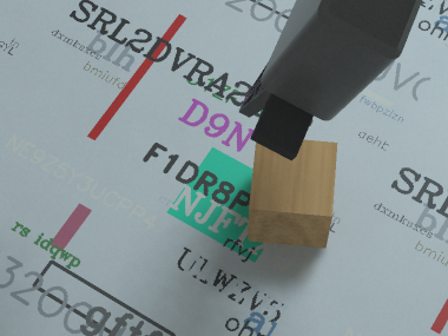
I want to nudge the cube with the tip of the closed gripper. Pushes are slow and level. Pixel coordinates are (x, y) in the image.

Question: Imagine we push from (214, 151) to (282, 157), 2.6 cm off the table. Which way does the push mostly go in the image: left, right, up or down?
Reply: right

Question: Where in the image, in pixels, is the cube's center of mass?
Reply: (291, 192)

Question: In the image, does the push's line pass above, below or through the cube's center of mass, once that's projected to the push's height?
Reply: Above it

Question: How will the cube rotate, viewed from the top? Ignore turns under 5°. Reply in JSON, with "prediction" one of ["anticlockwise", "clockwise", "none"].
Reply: {"prediction": "clockwise"}
